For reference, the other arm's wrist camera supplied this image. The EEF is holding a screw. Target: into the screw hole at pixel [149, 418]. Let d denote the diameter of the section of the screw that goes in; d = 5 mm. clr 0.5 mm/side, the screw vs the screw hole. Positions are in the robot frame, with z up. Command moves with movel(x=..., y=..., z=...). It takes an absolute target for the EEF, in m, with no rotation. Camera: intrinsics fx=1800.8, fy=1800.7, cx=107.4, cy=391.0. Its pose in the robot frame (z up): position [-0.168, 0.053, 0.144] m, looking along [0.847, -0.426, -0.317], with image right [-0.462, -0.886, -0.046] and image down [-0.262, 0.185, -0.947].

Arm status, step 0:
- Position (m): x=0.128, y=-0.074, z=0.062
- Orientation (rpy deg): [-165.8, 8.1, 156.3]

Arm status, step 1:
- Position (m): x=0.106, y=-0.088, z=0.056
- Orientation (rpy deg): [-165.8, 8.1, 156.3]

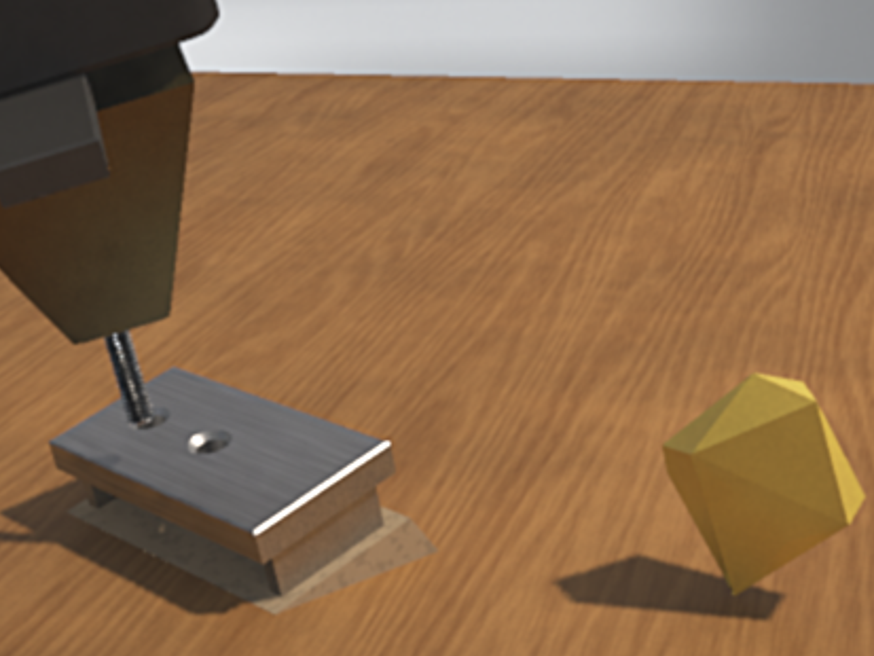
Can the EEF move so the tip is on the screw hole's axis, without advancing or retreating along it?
movel(x=0.118, y=-0.094, z=0.058)
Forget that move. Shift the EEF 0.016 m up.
movel(x=0.106, y=-0.088, z=0.072)
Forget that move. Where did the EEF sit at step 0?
x=0.128, y=-0.074, z=0.062
